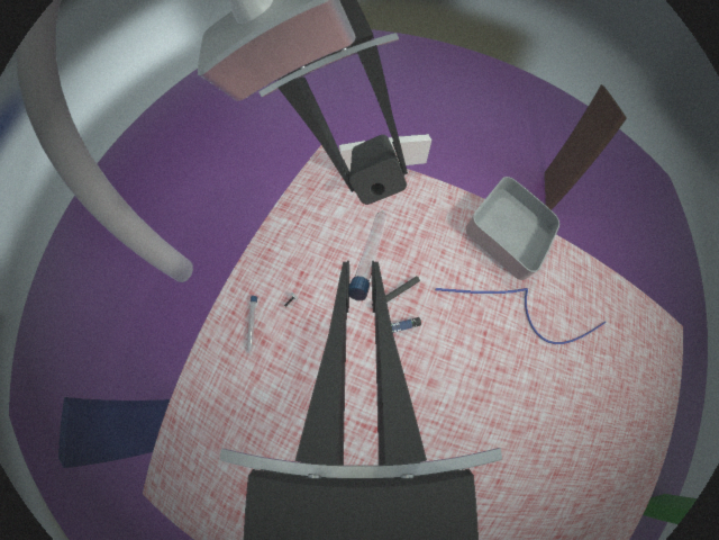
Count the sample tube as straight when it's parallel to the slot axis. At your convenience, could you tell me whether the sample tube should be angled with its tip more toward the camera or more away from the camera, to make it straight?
Toward

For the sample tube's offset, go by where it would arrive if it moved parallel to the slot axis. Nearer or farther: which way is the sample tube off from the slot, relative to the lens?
Farther

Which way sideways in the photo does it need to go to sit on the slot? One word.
left

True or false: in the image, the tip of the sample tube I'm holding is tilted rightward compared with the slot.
True

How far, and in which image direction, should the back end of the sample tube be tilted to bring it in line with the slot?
13.1° to the right

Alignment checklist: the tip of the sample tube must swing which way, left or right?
left
